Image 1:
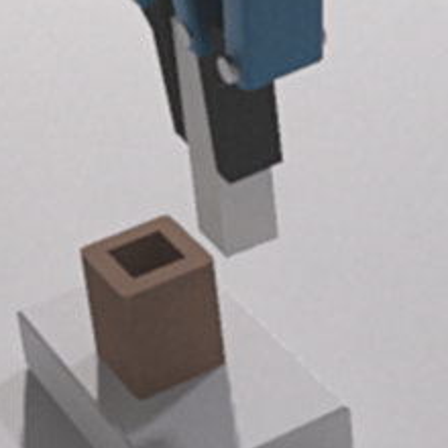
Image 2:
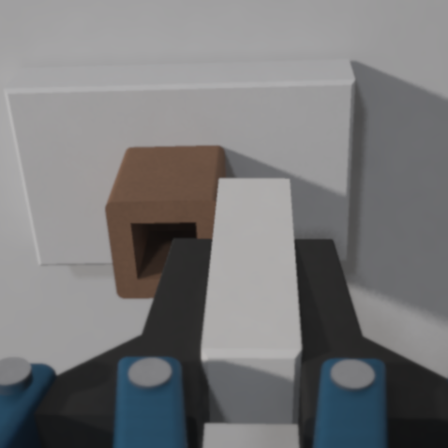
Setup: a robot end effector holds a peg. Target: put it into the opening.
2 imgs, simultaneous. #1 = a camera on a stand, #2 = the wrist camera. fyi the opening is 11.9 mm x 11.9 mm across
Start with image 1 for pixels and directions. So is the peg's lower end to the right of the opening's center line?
Yes
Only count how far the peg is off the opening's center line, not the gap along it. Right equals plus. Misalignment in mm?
18.1 mm
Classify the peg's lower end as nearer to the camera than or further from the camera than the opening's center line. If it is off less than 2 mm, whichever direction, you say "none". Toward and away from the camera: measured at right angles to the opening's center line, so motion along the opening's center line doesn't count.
Nearer
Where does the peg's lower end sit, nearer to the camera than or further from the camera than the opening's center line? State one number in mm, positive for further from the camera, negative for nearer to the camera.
-9.9
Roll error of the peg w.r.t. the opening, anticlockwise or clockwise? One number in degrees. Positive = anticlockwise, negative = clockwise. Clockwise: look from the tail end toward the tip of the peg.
-1
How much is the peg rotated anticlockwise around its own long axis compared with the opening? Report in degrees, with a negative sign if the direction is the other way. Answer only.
-1
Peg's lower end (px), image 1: (238, 236)
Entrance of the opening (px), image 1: (146, 254)
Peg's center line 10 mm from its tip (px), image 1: (233, 193)
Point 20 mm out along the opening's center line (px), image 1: (134, 168)
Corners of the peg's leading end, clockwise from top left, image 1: (204, 233), (248, 216), (273, 240), (228, 258)
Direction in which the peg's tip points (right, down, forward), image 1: [0.08, 0.87, 0.48]
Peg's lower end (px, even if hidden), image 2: (254, 208)
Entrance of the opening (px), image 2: (166, 251)
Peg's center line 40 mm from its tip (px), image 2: (251, 352)
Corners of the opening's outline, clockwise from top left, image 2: (130, 223), (196, 222), (200, 278), (137, 279)
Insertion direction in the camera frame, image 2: [0.03, -0.56, 0.83]
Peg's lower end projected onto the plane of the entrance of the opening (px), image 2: (254, 187)
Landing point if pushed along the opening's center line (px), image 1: (242, 270)
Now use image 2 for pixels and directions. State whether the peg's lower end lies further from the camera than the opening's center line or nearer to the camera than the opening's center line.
Nearer
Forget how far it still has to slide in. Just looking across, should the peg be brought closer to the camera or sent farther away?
farther away
